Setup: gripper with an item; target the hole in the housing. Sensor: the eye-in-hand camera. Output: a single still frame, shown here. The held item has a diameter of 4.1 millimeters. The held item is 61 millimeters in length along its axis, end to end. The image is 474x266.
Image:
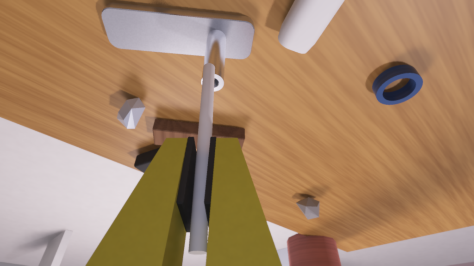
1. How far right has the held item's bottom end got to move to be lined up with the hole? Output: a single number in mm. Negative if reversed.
1.8

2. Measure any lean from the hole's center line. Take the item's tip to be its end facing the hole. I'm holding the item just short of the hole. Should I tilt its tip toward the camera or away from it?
Away from the camera.

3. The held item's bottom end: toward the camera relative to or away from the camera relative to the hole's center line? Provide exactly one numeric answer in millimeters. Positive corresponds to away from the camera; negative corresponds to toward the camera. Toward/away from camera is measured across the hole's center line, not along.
-12.6

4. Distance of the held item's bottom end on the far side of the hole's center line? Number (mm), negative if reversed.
-12.6

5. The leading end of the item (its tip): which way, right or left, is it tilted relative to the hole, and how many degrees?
Left, 2°

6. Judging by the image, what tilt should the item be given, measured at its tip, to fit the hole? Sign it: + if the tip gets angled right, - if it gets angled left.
2°

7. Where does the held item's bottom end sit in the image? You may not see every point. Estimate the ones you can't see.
(209, 67)

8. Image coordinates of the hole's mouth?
(212, 82)

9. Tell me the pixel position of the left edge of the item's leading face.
(203, 67)

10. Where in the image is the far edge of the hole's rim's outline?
(212, 87)

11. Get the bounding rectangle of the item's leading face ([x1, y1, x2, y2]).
[203, 63, 214, 72]

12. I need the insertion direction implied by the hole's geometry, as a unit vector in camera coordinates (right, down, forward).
[0.00, -0.78, 0.63]

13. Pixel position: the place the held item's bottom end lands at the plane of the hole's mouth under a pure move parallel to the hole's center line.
(210, 56)
